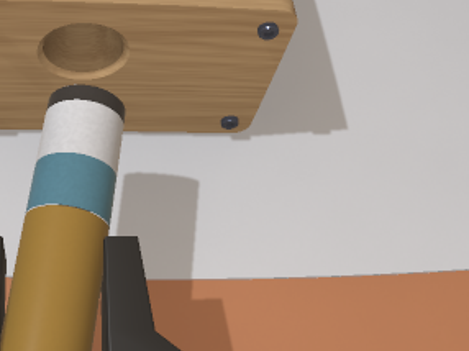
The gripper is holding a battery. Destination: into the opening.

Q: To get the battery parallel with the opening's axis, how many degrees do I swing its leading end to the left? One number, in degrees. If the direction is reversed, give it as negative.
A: +9
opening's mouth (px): [83, 52]
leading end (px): [87, 106]
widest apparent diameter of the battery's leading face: 77 px
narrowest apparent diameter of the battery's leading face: 43 px
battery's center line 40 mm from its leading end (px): [51, 315]
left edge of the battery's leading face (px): [48, 101]
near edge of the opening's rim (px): [82, 26]
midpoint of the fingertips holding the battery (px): [53, 249]
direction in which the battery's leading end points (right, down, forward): [0.15, -0.83, 0.53]
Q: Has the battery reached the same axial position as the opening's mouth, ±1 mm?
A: no
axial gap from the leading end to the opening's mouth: 12 mm
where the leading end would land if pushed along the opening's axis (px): [85, 52]
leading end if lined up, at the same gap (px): [84, 106]
